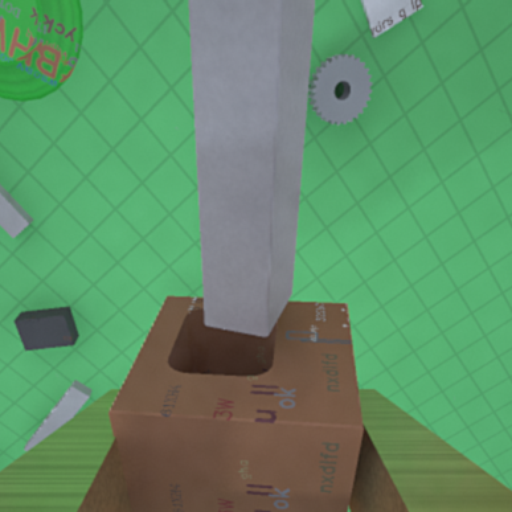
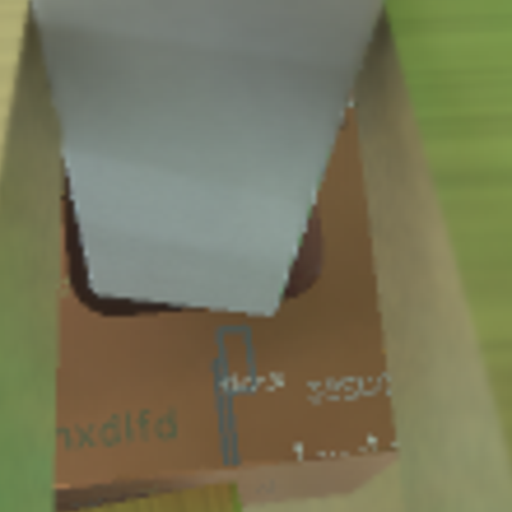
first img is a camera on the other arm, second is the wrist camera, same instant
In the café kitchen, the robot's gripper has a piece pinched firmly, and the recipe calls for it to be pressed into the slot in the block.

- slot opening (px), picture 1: (225, 338)
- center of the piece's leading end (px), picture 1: (250, 307)
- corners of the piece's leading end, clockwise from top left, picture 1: (236, 282), (293, 292), (267, 337), (203, 325)
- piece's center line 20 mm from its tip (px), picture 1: (252, 177)
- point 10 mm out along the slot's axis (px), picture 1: (224, 284)
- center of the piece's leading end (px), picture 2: (190, 242)
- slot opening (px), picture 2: (190, 208)
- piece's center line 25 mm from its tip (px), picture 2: (196, 165)
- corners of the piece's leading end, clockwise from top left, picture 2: (107, 169), (289, 191), (276, 316), (90, 294)
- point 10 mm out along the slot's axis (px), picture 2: (196, 178)
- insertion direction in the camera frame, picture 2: [-0.04, 0.39, 0.92]
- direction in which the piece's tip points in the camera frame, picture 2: [-0.01, 0.37, 0.93]
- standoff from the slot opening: 6.5 mm
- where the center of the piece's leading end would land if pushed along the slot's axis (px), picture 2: (187, 259)
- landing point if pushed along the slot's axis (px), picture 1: (250, 342)
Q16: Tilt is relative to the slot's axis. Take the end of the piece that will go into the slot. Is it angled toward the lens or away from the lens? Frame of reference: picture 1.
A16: Away from the lens
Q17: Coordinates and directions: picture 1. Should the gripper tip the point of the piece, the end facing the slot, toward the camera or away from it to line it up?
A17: Toward the camera
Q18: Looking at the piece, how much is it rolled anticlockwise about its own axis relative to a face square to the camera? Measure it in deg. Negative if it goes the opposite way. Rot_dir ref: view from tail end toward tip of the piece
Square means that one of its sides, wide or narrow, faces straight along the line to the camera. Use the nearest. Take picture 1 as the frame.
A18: -18
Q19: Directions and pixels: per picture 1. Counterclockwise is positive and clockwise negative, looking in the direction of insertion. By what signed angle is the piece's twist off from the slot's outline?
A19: -13°
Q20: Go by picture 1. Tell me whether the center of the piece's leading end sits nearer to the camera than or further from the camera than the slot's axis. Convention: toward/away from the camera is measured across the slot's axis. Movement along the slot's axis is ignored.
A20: nearer
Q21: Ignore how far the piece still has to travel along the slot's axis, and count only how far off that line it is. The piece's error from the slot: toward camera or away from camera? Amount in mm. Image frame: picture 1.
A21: Toward camera, 1.3 mm.
